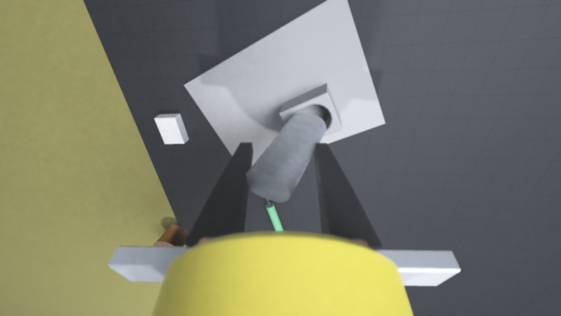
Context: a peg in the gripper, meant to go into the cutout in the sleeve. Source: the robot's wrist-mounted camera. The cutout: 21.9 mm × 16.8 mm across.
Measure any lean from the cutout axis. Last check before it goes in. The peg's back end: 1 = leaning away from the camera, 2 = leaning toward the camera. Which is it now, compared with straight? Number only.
1

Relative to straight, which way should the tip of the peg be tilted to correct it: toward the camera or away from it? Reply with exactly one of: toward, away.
away

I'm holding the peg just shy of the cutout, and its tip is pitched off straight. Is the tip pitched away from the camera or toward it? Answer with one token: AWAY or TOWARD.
TOWARD

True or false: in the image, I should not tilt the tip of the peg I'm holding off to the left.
False

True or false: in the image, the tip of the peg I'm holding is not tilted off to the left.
True

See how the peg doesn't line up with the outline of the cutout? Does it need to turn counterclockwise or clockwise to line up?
counterclockwise

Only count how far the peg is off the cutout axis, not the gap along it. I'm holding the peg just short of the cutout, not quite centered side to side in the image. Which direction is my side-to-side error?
Leftward.
